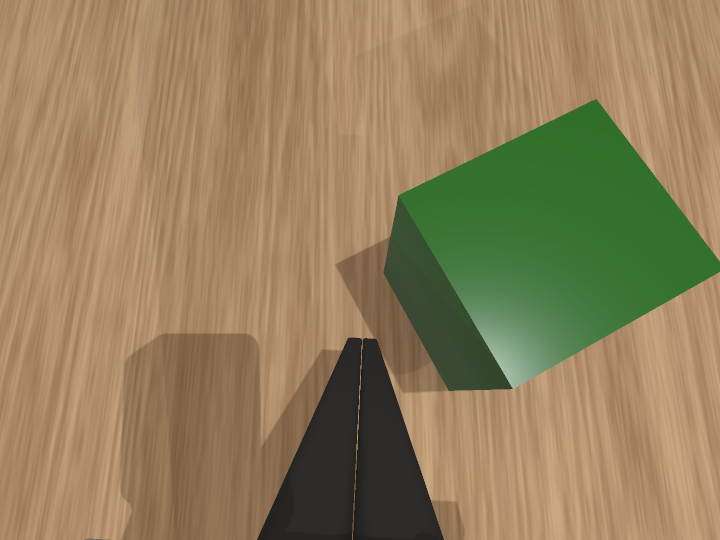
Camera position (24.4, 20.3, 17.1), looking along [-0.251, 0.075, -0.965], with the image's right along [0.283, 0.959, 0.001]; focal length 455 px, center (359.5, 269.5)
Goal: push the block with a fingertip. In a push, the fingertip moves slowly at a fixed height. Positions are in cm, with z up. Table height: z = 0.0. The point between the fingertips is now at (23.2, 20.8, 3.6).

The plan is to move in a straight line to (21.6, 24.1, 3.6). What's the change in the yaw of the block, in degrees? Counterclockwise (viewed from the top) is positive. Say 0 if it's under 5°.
-13

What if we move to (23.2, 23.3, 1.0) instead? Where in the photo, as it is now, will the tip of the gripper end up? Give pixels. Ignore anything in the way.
(430, 335)
